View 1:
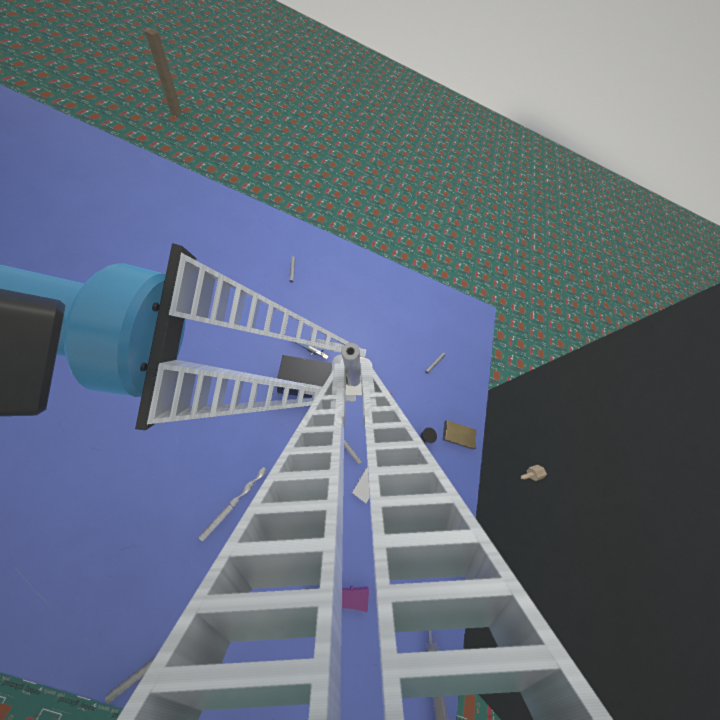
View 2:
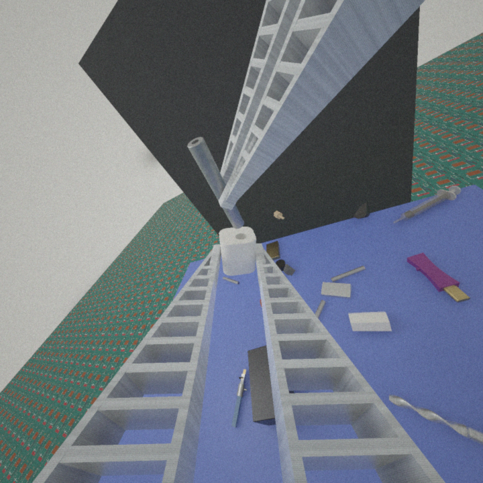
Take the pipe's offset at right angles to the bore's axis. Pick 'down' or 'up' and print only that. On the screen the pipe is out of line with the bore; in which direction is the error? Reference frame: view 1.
up
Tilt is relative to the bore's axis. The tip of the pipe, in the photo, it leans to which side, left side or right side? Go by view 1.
right
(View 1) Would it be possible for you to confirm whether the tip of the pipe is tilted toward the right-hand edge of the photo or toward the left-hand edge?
It is tilted toward the right-hand edge.
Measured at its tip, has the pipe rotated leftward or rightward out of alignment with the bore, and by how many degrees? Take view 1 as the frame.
Rightward, 14°
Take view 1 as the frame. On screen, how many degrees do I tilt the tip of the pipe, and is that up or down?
22°, up
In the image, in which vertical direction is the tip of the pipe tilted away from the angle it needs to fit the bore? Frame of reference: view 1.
Down
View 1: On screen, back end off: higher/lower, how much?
Higher, 22°
